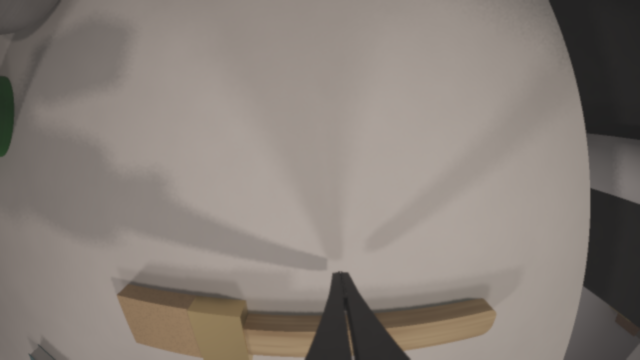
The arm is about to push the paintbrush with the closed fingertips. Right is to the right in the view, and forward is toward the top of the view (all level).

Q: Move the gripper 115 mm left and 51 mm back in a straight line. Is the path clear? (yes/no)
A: no
